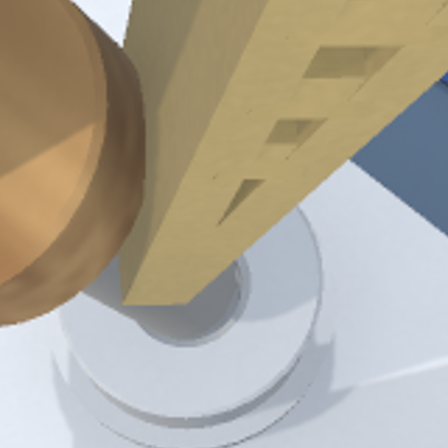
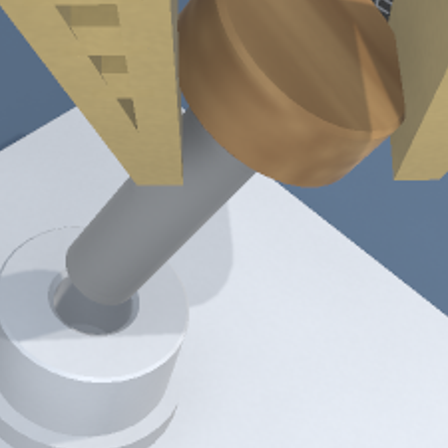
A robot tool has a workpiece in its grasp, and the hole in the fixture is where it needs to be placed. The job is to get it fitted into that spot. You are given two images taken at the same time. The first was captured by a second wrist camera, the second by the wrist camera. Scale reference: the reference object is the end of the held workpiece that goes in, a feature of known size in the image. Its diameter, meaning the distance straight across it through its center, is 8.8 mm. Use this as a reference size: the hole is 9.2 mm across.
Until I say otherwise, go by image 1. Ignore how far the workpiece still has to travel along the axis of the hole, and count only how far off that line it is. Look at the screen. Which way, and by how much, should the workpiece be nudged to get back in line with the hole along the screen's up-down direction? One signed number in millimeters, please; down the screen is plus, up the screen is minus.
-1 mm

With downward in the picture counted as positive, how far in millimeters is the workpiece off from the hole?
+1 mm

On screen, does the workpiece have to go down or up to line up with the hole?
Up

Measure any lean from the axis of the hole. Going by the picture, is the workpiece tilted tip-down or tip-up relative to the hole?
tip-down

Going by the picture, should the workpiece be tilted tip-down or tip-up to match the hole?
tip-up

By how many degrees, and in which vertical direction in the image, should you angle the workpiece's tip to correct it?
4° up

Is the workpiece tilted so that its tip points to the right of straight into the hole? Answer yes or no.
yes

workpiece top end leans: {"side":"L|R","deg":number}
{"side":"L","deg":19}

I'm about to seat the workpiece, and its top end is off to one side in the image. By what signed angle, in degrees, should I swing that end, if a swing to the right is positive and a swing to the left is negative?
19°
